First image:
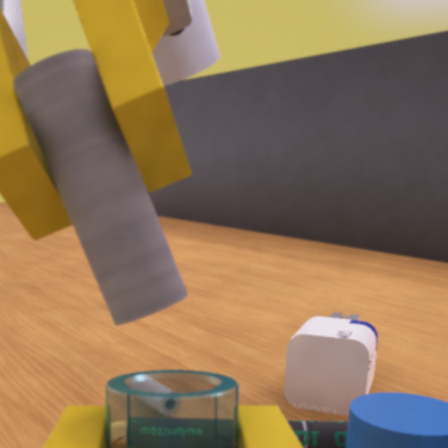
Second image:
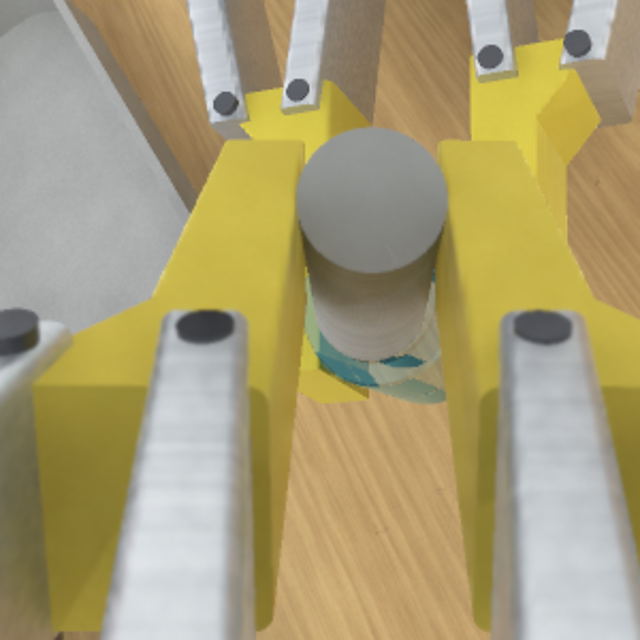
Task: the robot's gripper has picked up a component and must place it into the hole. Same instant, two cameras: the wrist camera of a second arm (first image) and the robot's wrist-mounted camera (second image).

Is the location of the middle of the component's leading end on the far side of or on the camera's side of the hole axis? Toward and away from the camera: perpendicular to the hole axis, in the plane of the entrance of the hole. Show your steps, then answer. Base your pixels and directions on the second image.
The second image: tip at (370, 304), hole at (378, 298)
The first image: tip at (151, 309), hole at (172, 382)
Let g be the gap along the axis, d the offset away from the second image's camera, and s the offset downward in the second image
s ≈ 1.2 mm
In the second image it looks 0.7 mm out along the axis: 0.4 g + 0.91 d - 0.01 s = 0.7
In the first image it looks 14.4 mm out along the axis: 0.98 g - 0.1 d + 0.18 s = 14.4
Solving: g = 13.9 mm, d = -5.3 mm
Answer: Camera's side

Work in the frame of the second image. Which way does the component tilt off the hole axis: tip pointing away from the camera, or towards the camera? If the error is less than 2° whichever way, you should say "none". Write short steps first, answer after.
Tip at (370, 304)
30 mm back along its center line: (371, 246)
If it were straight, that would be at (278, 258)
The difference has a component of 69.4 px towards the camera
At about 7.46 px/mm, that's 69.4 / 7.46 = 9.3 mm
Its back end leans asin(9.3 / 30) = 18° that way, so its tip points away from the camera
Answer: Away

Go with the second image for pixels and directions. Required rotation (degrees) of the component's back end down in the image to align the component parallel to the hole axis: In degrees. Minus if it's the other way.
12
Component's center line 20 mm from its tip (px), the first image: (112, 214)
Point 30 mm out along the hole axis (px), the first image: (171, 226)
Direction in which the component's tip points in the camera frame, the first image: [0.38, 0.91, 0.17]
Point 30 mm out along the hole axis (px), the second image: (297, 256)
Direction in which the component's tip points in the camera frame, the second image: [0.00, 0.44, 0.90]
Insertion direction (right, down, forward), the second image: [0.37, 0.38, 0.85]
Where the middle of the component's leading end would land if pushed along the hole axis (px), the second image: (403, 320)
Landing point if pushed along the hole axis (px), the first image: (152, 378)

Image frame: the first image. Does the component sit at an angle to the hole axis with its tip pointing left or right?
Right
